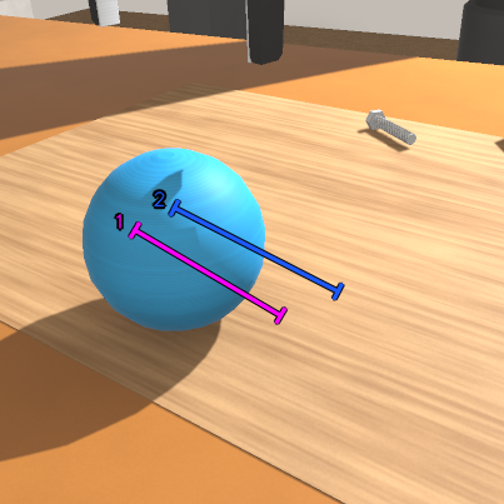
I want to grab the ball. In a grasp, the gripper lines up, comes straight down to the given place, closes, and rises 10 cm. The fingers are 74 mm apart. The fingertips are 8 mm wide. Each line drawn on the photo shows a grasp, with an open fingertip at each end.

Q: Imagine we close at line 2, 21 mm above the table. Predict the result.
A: A finger catches its edge, and pushes it aside.
